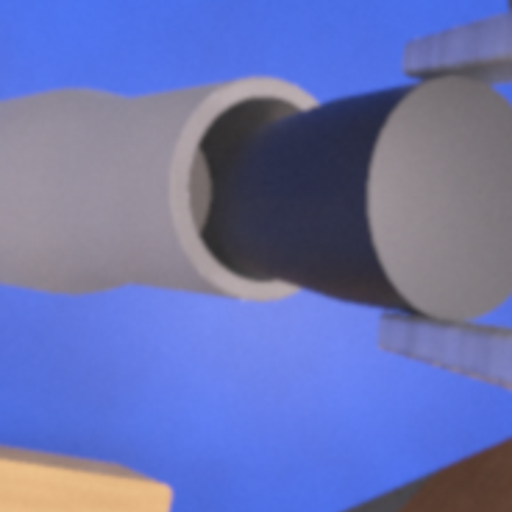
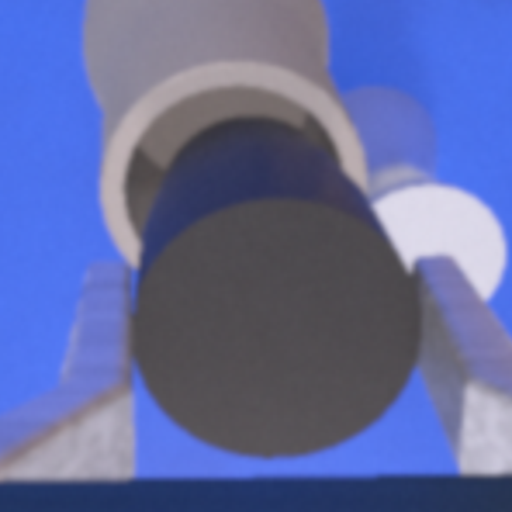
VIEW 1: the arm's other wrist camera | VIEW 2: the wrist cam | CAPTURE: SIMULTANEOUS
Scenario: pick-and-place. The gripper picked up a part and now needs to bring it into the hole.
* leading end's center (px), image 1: [271, 200]
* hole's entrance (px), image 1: [266, 189]
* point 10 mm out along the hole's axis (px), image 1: [316, 188]
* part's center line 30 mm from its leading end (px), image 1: [453, 198]
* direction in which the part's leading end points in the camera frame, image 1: [-0.44, 0.01, 0.90]
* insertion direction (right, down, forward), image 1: [-0.42, 0.00, 0.91]
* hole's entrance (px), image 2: [234, 189]
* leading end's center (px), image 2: [249, 198]
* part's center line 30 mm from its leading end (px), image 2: [275, 328]
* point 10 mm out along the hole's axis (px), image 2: [241, 227]
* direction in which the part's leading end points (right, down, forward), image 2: [0.02, -0.30, 0.95]
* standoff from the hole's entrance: 0.18 cm
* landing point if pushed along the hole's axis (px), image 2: [248, 192]
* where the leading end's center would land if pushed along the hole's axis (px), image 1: [263, 200]
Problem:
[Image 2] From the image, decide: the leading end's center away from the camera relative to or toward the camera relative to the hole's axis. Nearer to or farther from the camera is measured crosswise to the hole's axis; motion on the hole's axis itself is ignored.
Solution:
away
